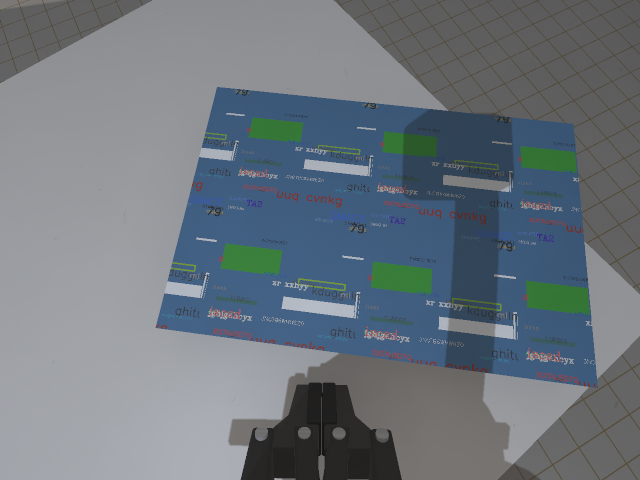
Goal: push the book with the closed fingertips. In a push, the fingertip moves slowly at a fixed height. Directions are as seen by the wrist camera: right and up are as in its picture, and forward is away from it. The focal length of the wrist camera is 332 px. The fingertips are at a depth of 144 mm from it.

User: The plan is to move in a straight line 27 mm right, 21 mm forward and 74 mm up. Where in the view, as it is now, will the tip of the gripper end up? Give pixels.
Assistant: (376, 229)

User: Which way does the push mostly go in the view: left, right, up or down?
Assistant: up

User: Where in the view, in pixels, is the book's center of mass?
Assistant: (378, 224)

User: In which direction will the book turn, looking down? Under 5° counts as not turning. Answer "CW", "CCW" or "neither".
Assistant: neither
